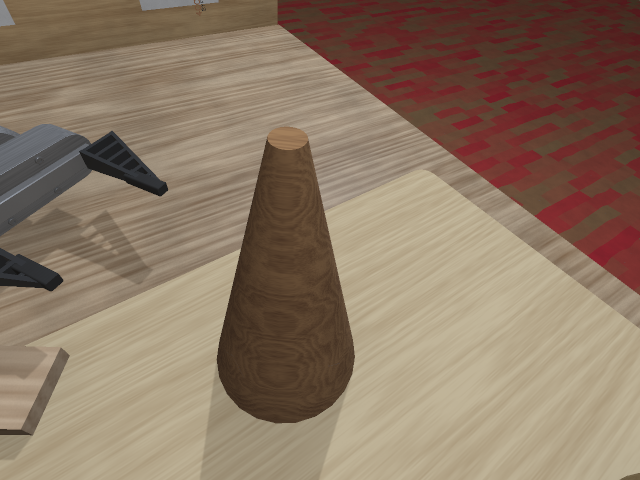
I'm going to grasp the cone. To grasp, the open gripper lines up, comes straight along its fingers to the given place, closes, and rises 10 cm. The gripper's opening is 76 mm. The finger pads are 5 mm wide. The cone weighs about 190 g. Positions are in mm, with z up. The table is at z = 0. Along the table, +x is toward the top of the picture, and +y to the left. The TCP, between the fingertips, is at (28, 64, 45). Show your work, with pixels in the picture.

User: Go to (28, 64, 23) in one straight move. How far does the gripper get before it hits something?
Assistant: Path of the gripper's tip: (115, 230) to (127, 253)
Height above the table: 45 mm to 23 mm
After 13 mm, the body of the gripper hits the table at (29, 223).
Answer: About 13 mm
